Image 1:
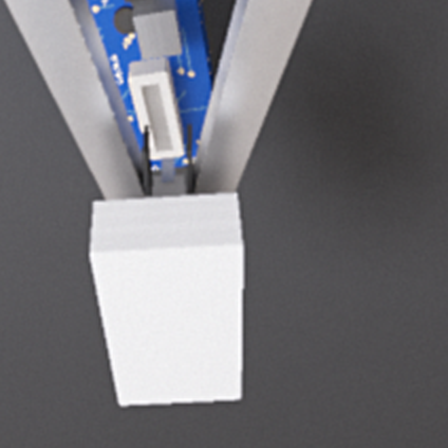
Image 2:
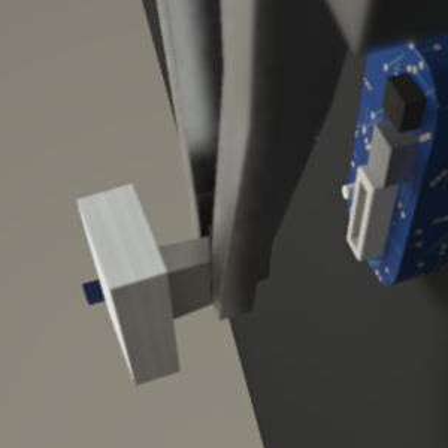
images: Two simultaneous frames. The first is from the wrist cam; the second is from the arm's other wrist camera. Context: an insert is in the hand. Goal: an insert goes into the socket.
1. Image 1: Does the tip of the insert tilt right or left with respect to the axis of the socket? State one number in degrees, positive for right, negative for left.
-2
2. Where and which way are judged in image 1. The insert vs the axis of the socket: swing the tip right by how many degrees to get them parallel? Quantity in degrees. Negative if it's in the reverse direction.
2
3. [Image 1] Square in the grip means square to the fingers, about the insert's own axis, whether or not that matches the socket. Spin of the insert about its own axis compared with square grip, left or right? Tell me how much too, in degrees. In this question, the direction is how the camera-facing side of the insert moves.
left, 1°
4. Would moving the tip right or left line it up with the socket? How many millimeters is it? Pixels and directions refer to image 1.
left, 3.7 mm
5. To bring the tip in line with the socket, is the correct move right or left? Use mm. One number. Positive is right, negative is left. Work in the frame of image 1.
-3.7
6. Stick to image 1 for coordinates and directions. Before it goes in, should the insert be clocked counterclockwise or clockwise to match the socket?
counterclockwise
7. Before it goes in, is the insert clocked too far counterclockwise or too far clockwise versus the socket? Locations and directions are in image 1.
clockwise
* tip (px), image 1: [170, 187]
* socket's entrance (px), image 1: [157, 119]
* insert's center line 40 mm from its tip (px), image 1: [173, 322]
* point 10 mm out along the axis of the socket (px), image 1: [156, 144]
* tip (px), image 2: [269, 253]
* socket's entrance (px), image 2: [358, 216]
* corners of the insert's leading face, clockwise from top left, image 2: [269, 227], [273, 235], [269, 277], [265, 269]
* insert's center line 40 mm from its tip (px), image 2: [119, 299]
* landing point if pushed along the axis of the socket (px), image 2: [363, 227]
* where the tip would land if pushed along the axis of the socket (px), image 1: [172, 118]
